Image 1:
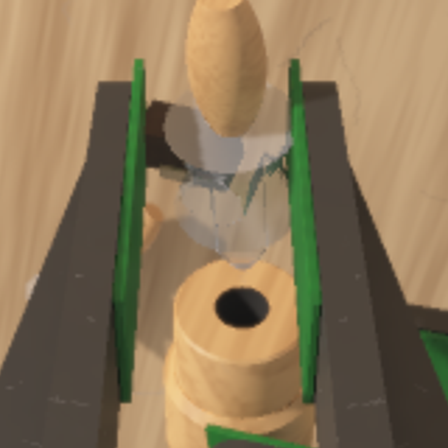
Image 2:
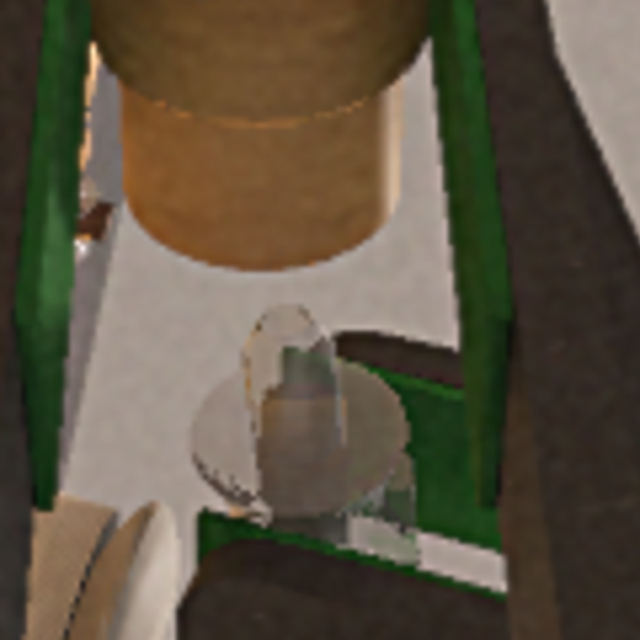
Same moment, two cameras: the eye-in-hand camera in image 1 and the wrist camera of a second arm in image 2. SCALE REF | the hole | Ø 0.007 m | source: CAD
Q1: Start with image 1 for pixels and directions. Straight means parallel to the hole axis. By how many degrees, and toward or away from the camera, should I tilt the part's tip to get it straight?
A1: 4 degrees, toward the camera.
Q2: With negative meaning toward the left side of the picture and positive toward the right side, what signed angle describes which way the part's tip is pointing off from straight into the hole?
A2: +4°
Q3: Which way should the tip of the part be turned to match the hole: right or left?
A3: Left
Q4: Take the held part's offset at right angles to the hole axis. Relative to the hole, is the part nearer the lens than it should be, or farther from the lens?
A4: Nearer
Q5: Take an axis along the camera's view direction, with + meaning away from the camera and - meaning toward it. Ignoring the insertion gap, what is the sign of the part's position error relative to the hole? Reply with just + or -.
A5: -
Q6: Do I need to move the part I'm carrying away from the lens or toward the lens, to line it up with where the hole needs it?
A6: I need to move it away from the lens.
